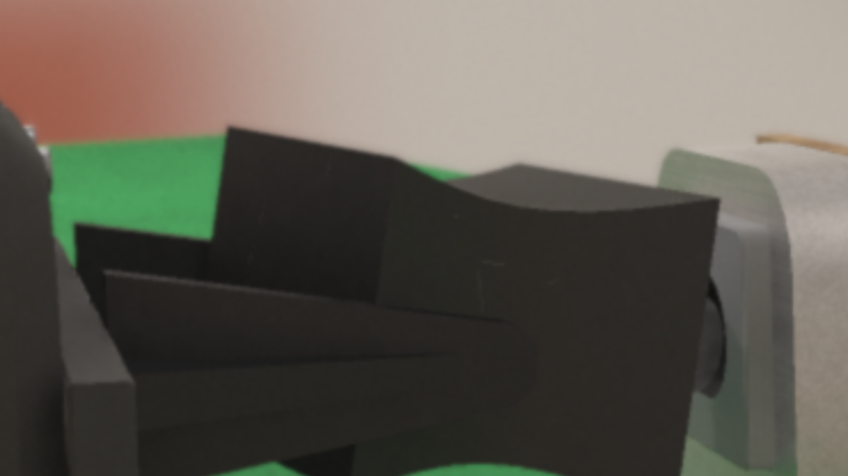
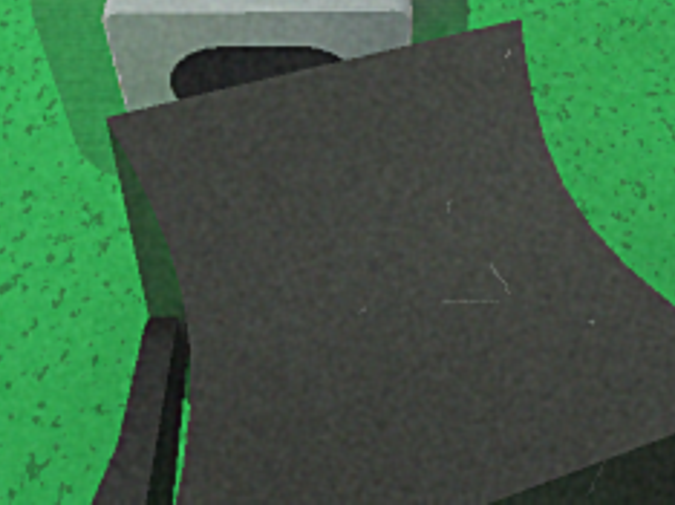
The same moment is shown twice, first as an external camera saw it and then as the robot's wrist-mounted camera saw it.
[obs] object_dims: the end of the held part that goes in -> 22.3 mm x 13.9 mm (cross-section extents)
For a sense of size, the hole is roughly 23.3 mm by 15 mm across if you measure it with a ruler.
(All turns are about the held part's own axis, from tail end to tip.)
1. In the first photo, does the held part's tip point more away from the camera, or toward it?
Away
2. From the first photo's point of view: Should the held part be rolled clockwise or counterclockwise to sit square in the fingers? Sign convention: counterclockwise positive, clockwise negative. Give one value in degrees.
-1.6
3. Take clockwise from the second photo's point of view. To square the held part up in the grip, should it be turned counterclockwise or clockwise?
Clockwise
